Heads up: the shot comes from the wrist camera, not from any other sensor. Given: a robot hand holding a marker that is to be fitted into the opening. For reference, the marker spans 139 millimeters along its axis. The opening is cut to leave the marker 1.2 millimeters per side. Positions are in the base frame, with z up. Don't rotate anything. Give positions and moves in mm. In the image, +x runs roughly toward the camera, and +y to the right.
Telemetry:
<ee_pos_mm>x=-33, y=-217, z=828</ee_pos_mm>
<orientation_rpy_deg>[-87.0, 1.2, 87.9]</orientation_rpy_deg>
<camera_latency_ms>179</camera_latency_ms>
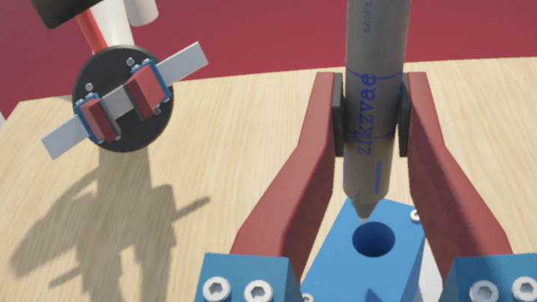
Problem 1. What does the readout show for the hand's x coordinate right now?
-33
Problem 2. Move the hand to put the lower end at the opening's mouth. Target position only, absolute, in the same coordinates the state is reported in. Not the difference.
x=-39, y=-213, z=806
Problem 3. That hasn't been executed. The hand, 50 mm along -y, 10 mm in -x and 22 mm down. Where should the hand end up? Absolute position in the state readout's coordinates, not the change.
x=-43, y=-267, z=806
